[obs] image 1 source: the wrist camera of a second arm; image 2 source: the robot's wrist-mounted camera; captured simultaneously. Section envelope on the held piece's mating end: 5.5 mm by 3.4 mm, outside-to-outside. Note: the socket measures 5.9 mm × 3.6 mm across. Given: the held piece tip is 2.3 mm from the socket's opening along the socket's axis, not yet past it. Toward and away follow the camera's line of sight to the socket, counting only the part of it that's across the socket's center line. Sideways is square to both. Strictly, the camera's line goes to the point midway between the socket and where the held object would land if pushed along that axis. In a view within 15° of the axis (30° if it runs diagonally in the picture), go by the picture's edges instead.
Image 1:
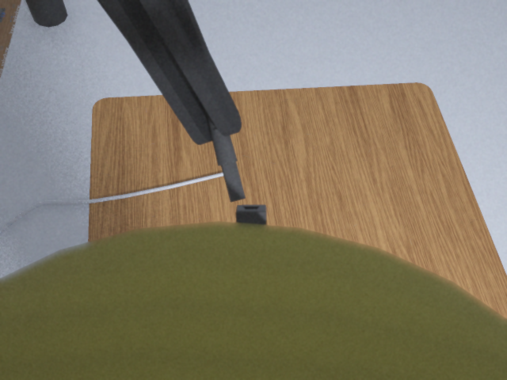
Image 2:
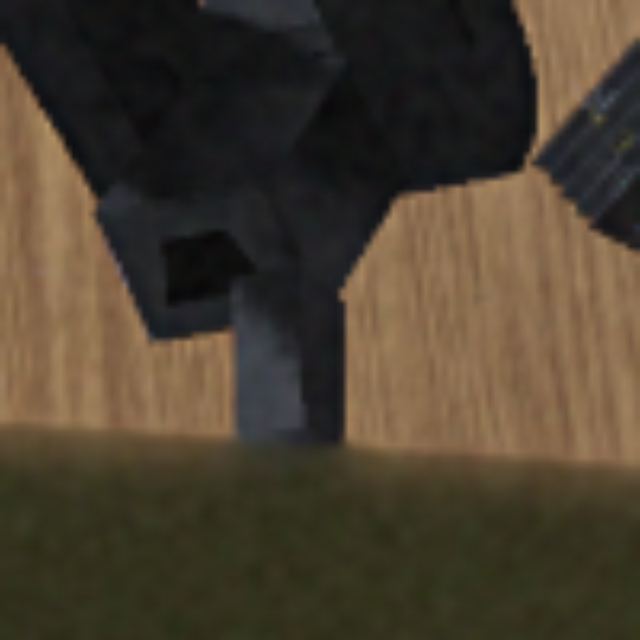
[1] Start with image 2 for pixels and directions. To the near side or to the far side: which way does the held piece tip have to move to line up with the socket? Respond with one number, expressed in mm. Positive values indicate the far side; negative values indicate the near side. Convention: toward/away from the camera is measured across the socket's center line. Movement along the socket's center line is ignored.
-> 3.1
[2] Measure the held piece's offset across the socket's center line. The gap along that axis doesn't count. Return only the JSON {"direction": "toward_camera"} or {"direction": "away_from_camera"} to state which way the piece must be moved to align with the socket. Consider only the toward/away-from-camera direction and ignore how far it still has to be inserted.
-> {"direction": "away_from_camera"}
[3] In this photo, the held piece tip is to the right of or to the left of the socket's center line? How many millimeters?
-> Right, 3.8 mm
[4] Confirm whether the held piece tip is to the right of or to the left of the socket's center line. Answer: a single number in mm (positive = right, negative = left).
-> 3.8
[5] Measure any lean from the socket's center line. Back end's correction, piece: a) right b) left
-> b
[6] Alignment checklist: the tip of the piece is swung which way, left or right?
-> left
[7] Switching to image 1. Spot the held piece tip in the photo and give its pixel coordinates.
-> (237, 200)
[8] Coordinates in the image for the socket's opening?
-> (251, 207)
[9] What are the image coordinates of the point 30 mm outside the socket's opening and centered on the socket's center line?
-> (250, 120)
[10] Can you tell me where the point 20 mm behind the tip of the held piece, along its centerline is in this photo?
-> (222, 144)
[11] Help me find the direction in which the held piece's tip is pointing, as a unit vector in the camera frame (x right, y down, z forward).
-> [0.25, 0.97, -0.01]
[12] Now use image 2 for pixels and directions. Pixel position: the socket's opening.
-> (206, 267)
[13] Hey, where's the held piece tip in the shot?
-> (280, 291)
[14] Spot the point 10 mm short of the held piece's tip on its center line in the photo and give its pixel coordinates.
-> (280, 429)
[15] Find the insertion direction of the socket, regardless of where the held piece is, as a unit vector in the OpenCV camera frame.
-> [0.32, -0.48, 0.82]
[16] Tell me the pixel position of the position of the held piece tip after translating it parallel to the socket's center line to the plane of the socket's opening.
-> (295, 267)
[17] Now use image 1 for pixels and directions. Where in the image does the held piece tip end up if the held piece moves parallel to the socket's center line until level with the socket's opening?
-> (237, 207)
